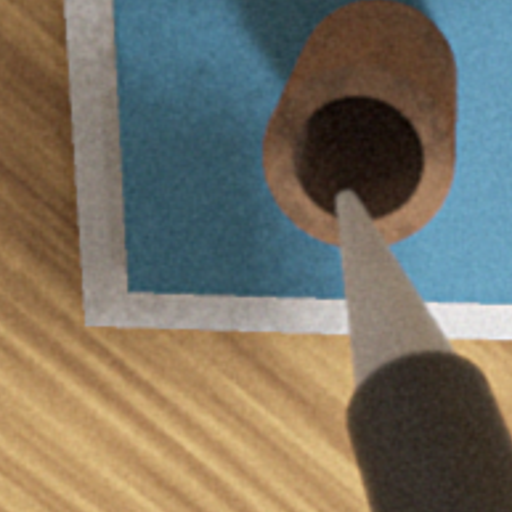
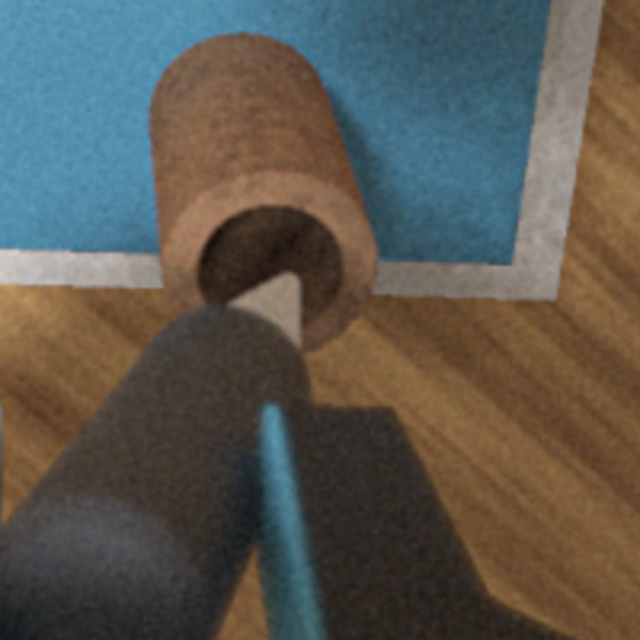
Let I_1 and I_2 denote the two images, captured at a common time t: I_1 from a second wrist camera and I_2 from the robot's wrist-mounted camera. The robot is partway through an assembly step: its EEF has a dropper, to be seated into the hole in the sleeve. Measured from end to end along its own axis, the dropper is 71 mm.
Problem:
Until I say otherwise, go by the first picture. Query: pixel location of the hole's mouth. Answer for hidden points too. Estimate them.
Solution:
[358, 159]

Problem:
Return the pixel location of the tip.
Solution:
[346, 199]

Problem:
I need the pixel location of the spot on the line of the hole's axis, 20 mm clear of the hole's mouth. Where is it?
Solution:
[342, 224]

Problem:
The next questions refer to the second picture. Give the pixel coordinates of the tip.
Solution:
[288, 284]

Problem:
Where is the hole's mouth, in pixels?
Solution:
[270, 270]

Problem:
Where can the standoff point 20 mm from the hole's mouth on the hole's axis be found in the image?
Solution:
[294, 390]

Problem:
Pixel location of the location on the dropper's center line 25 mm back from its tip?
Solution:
[240, 363]

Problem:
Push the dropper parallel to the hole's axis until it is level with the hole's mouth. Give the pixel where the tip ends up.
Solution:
[280, 249]

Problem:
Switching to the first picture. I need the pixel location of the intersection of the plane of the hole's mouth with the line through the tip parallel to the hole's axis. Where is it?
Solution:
[351, 179]

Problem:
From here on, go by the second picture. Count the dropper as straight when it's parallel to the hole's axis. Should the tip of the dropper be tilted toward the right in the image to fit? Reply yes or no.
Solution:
no

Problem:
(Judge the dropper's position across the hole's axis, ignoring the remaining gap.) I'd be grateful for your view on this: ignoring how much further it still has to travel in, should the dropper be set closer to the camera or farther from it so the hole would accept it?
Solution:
farther

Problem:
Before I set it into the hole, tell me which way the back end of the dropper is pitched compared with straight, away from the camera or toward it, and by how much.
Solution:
Toward the camera by 18°

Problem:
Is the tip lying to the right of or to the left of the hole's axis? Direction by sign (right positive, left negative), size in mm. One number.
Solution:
1

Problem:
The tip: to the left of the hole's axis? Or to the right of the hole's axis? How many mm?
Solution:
right, 1 mm

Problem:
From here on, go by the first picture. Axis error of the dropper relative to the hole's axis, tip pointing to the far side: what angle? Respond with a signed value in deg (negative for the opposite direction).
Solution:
-11

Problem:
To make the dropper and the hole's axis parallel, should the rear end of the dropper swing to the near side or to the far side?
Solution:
near side
